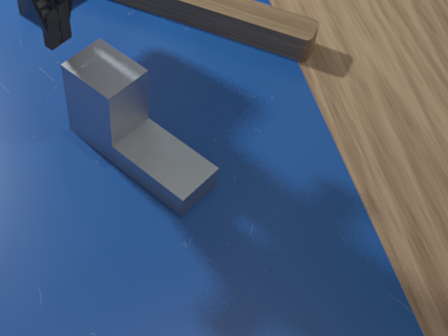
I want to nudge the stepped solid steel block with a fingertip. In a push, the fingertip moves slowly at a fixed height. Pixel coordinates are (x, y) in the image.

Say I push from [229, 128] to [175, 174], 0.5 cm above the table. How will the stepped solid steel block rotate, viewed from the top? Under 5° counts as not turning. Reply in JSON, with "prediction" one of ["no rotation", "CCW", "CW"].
{"prediction": "CW"}
